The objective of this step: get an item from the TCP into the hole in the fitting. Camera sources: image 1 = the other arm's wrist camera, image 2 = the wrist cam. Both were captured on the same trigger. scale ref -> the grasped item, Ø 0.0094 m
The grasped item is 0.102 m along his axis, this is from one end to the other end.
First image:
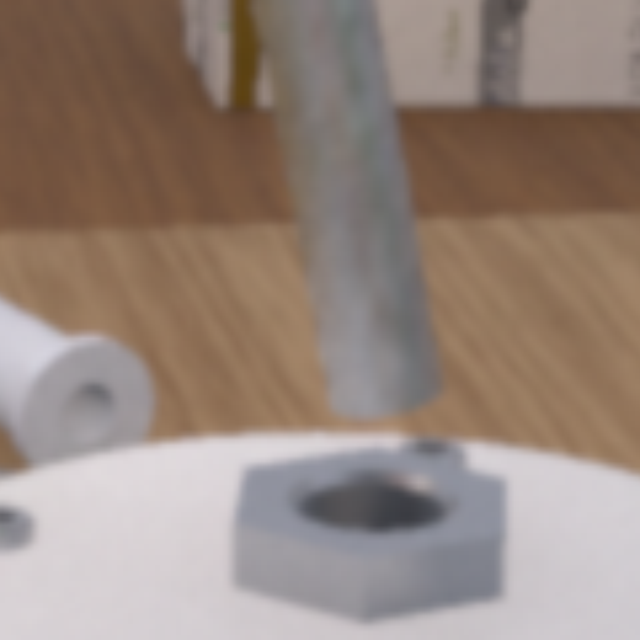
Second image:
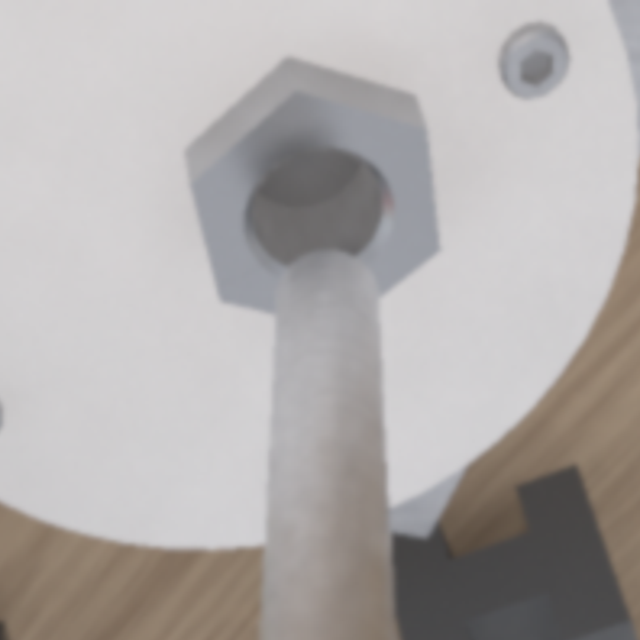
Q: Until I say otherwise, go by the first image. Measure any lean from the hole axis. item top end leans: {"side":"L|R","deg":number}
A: {"side":"L","deg":12}

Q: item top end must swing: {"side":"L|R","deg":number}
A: {"side":"R","deg":12}

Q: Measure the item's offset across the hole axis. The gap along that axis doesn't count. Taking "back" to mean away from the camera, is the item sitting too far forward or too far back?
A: too far forward

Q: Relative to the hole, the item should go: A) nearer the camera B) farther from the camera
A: B

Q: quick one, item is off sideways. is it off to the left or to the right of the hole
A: to the right
